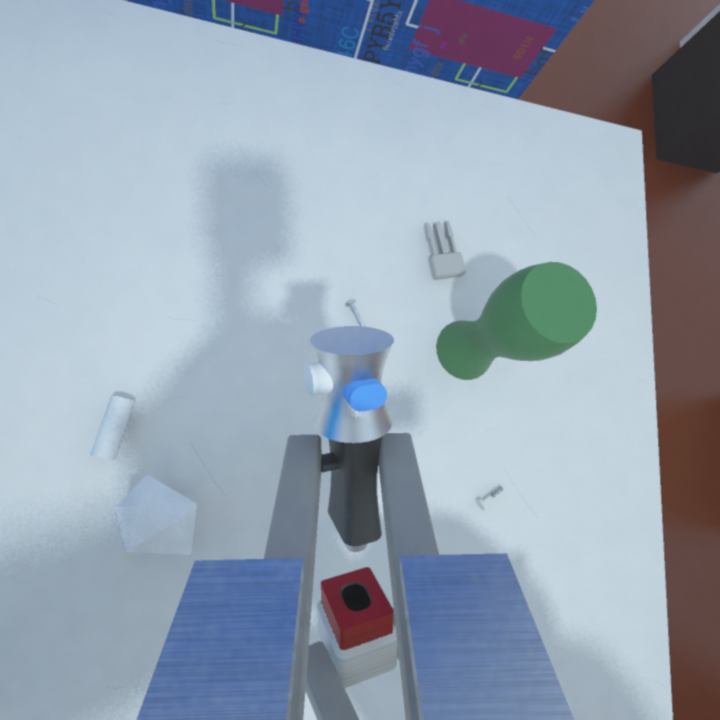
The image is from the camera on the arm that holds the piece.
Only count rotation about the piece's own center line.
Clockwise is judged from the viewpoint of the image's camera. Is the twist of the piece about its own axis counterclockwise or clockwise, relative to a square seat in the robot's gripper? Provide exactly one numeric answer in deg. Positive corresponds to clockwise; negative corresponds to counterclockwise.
-20
